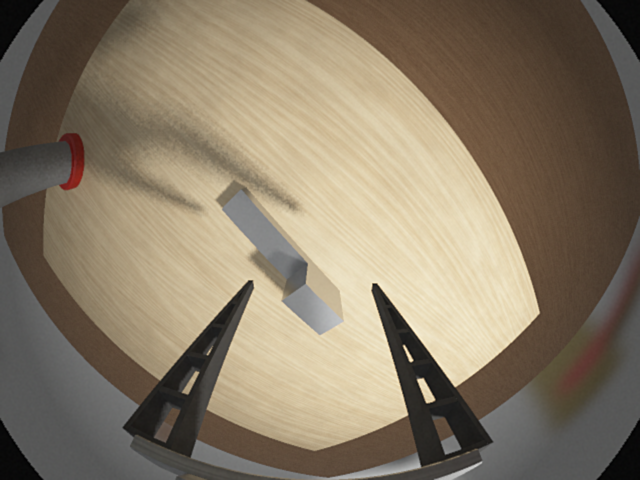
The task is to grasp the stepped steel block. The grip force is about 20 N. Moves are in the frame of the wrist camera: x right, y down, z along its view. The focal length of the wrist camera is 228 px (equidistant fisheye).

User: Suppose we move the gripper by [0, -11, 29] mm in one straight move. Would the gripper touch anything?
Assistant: No.

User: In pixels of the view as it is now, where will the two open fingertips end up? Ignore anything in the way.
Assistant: [263, 264] and [364, 267]

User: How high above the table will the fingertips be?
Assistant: 52 mm

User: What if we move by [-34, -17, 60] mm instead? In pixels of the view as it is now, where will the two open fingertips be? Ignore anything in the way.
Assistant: [238, 254] and [322, 256]

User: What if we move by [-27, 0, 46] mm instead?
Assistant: [239, 273] and [330, 277]
